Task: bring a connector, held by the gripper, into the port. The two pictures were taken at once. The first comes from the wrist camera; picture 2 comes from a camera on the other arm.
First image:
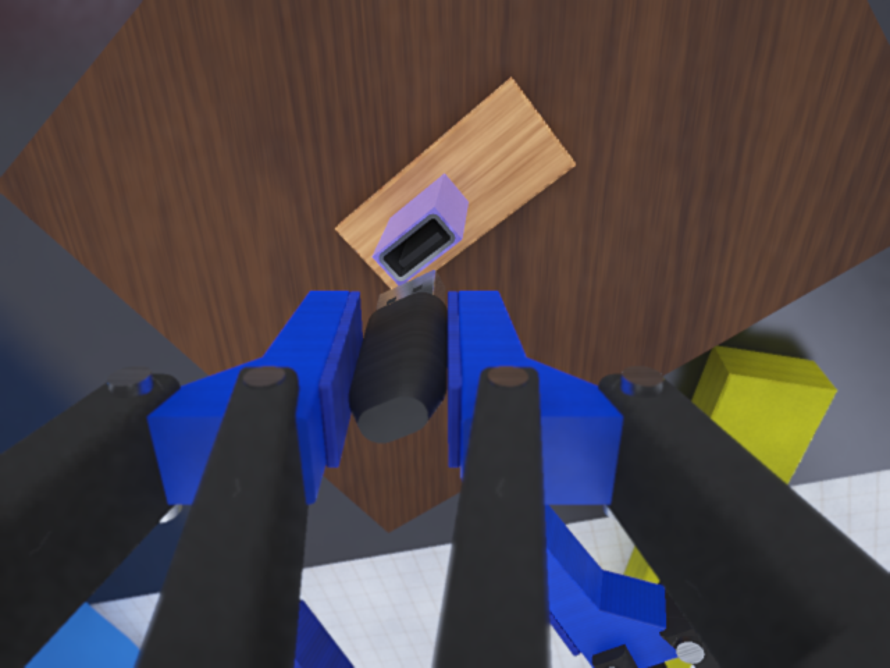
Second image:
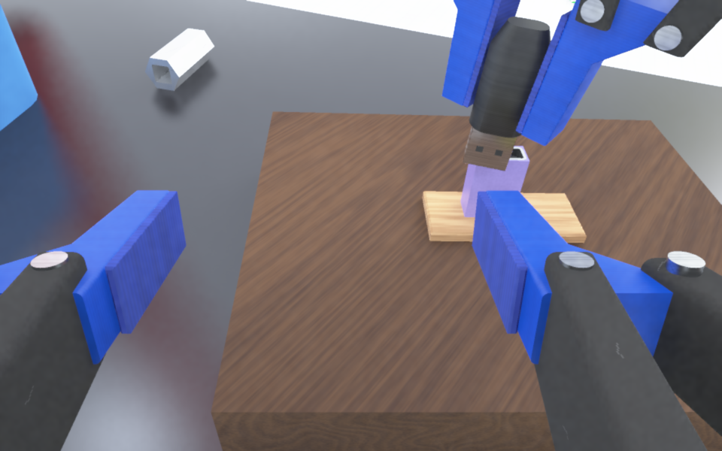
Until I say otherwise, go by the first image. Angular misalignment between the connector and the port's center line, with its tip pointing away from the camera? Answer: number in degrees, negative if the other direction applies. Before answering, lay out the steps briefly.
If it were straight, the connector would be seen about 27° from end-on
It's seen about 25° from end-on
Its back end leans 27 - 25 = 2° nearer to the camera, so its tip points further from the camera
=> 2
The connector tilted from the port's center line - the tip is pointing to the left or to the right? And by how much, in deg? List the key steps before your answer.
Tip at (412, 291)
30 mm back along its center line: (399, 378)
If it were straight, that would be at (386, 380)
The difference has a component of 12.0 px to the right
At about 6.85 px/mm, that's 12.0 / 6.85 = 1.8 mm
Its back end leans asin(1.8 / 30) = 3° that way, so its tip points to the left
=> Left, 3°
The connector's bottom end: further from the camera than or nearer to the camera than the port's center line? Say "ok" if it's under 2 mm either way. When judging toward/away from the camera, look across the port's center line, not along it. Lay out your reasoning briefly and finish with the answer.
The first image: tip at (412, 291), port at (416, 248)
The second image: tip at (484, 163), port at (500, 153)
Let g be the gap along the axis, d the offset away from the first image's camera, and s the offset to the right in the first image
s ≈ 1.6 mm
In the first image it looks 7.9 mm out along the axis: 0.39 g + 0.92 d - 0.02 s = 7.9
In the second image it looks -3.6 mm out along the axis: 0.85 g - 0.42 d - 0.32 s = -3.6
Solving: g = 0.5 mm, d = 8.4 mm
=> Further
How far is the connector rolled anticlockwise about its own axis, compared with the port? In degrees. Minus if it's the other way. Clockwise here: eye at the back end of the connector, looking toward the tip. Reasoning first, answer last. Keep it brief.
Across its tip, its midline runs from (384, 304) to (440, 278)
Matched to the port, that would run from (388, 309) to (436, 272)
So it's rolled about 13° clockwise
=> -13
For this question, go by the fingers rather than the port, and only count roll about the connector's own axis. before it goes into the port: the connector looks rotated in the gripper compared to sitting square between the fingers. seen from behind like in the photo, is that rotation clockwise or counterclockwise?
counterclockwise
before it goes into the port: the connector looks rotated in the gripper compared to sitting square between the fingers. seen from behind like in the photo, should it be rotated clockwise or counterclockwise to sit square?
clockwise
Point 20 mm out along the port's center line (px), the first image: (400, 296)
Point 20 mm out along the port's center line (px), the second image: (516, 90)
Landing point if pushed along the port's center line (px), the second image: (483, 164)
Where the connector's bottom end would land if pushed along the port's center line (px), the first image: (412, 290)
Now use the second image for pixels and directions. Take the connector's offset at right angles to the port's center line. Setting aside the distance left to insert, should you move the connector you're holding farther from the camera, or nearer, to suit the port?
Farther
